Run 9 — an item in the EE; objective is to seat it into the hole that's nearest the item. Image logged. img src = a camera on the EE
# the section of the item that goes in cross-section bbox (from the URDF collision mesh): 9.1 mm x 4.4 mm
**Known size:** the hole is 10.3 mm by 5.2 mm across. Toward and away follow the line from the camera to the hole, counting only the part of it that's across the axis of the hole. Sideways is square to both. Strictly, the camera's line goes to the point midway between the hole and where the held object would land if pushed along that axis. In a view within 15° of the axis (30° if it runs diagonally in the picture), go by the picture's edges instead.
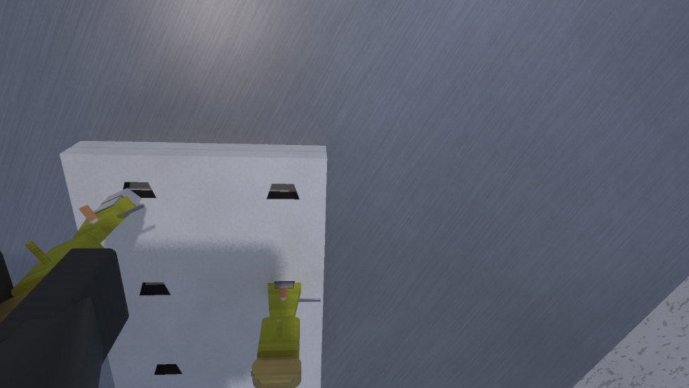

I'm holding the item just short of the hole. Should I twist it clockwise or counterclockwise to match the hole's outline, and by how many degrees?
Clockwise, 26 degrees.

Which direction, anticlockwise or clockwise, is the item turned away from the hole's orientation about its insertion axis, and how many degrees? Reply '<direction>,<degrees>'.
anticlockwise,26

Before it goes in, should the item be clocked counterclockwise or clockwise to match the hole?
clockwise

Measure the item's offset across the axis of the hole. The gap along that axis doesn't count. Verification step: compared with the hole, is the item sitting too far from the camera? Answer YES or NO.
NO

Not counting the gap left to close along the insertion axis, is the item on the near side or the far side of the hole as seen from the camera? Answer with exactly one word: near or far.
near

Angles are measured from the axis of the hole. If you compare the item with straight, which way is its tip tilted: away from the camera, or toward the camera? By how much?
Toward the camera, 3 degrees

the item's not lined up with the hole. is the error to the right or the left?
to the left
